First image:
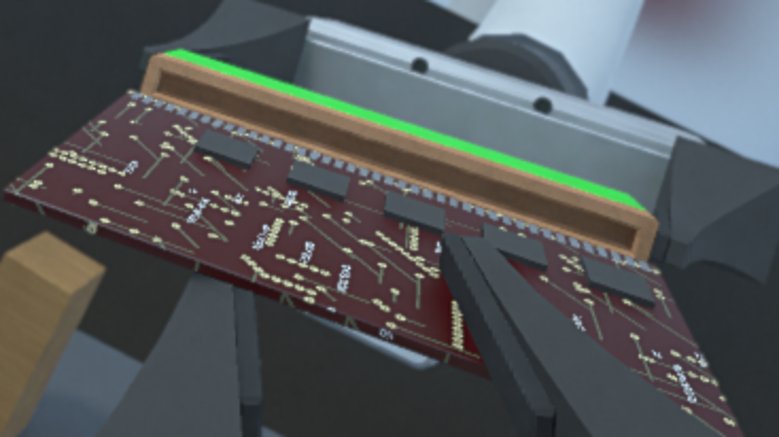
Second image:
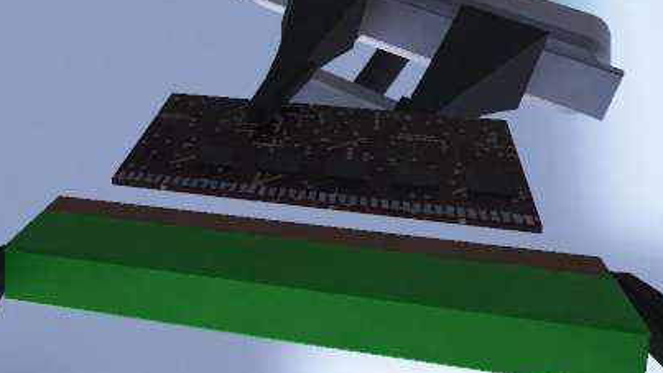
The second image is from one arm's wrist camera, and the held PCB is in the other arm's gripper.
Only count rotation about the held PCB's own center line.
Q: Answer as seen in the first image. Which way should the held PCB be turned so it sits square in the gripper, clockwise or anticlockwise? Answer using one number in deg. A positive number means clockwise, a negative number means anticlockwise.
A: -14.0
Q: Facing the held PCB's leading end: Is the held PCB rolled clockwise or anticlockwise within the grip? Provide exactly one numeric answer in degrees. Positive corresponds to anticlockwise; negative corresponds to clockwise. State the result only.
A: 14.0
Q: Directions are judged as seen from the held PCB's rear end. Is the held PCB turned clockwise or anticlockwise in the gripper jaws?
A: Clockwise
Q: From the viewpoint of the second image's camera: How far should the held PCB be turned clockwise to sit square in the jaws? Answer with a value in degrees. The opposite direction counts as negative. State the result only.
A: 14.0
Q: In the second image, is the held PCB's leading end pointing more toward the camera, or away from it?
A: Toward
